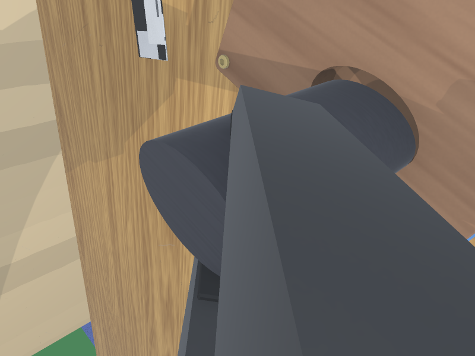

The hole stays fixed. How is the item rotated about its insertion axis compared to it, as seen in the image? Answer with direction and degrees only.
counterclockwise 6 degrees
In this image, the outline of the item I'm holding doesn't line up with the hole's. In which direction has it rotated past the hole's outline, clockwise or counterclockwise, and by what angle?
Counterclockwise, 6°.
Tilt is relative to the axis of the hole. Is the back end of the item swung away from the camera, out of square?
Yes
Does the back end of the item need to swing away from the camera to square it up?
No
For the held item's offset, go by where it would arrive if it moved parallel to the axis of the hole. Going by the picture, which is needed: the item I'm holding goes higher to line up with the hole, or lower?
higher
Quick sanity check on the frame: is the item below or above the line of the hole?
Below
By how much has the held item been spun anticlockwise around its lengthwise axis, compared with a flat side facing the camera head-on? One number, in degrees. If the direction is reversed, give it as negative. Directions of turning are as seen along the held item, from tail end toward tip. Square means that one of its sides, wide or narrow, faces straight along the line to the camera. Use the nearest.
+33
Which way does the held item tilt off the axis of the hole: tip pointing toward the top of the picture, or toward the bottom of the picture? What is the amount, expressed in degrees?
Up, 1°
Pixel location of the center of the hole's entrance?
[359, 118]
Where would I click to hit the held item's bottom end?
[359, 124]
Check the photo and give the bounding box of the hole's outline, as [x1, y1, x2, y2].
[309, 65, 419, 170]
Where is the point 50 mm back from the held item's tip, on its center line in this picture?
[239, 183]
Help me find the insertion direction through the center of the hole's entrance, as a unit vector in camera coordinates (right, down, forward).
[0.71, -0.31, 0.63]
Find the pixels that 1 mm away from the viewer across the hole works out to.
2.9
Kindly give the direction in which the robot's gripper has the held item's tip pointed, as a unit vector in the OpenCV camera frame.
[0.73, -0.35, 0.60]
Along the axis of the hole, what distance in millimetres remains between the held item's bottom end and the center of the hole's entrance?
3 mm
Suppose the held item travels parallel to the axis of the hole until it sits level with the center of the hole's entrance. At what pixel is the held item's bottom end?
[364, 122]
